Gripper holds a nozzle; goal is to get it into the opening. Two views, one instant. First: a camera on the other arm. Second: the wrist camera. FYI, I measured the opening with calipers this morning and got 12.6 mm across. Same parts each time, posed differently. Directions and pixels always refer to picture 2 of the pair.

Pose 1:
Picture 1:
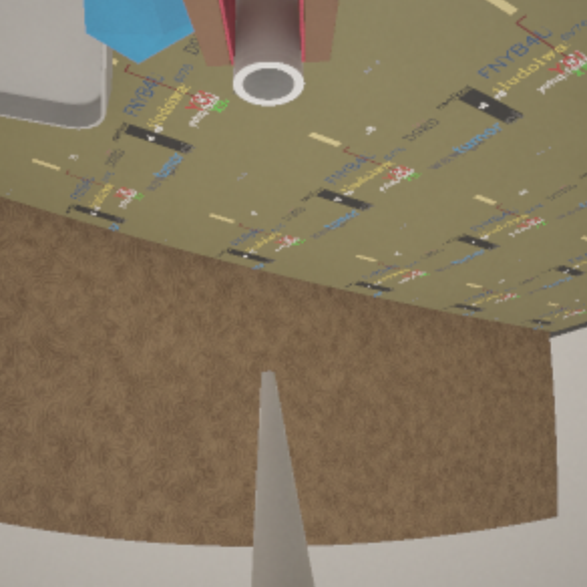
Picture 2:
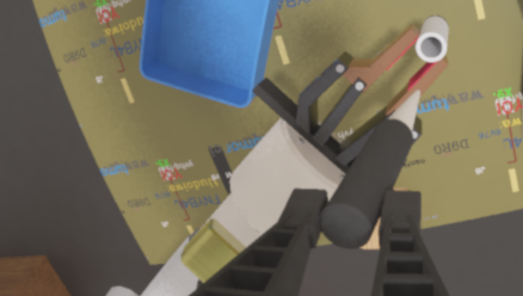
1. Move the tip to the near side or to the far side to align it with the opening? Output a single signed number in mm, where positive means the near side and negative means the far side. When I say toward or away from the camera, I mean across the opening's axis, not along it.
3.1
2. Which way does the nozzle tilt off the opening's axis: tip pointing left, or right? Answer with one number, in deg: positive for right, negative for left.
6
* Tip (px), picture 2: (417, 92)

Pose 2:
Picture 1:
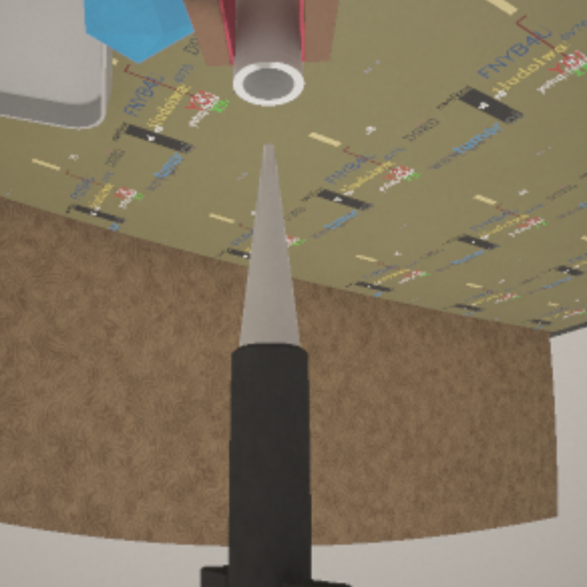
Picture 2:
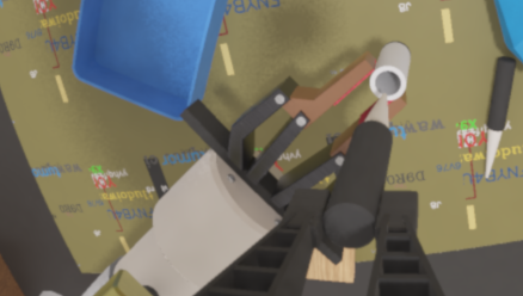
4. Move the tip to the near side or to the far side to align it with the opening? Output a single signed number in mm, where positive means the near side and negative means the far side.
0.0
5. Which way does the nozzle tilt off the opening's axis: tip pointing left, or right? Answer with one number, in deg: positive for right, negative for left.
0
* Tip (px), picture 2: (384, 95)
